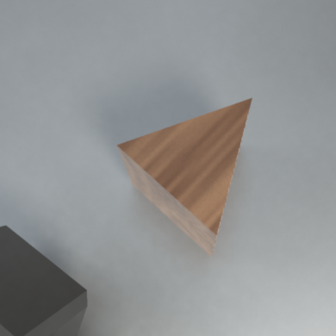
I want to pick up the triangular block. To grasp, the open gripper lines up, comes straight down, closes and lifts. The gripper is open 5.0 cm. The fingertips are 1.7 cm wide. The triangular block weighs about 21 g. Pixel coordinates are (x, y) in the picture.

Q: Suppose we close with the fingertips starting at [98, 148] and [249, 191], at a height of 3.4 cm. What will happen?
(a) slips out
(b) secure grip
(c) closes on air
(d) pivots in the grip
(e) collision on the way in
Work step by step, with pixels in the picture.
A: Way in: clear.
The fingers overlap it by 1.0 cm from their tips.
Width at the pads: 3.5 cm
Once gripped, the pads press on it head-on.
Weight: about 21 g
Center of mass: [195, 177], 0.5 cm horizontally from the middle of where it's gripped
The pads can hold that.
Answer: b
